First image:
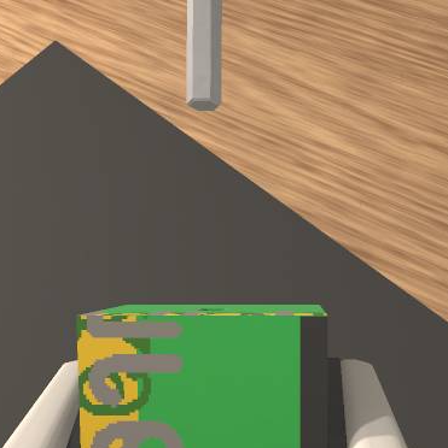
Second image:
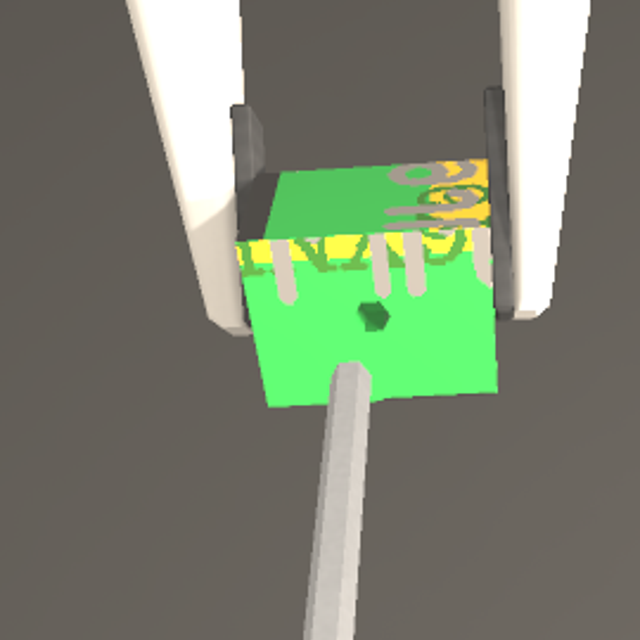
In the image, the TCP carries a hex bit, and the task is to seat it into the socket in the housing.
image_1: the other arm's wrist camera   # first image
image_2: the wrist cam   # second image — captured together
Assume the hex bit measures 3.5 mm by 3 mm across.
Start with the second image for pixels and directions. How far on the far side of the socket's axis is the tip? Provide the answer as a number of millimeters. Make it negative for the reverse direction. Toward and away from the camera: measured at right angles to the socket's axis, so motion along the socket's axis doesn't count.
-5.7
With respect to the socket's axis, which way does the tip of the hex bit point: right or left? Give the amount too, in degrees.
Left, 1.1 degrees
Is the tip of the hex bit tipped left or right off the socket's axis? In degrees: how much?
Left, 1.1 degrees
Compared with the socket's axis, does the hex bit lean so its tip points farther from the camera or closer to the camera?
Closer
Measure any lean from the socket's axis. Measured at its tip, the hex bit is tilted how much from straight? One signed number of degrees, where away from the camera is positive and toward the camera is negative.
-6.1°
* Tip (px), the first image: (203, 106)
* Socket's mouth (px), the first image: (213, 309)
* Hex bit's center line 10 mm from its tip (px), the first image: (204, 5)
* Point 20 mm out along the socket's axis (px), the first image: (211, 125)
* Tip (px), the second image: (351, 375)
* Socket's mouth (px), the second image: (372, 316)
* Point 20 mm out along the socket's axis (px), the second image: (360, 429)
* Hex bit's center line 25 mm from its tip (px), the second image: (331, 596)
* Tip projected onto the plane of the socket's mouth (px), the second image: (364, 262)
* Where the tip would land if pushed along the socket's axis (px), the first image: (206, 313)
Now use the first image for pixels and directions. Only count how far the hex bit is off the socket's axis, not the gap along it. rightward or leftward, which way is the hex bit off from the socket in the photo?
leftward
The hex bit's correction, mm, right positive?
0.7 mm
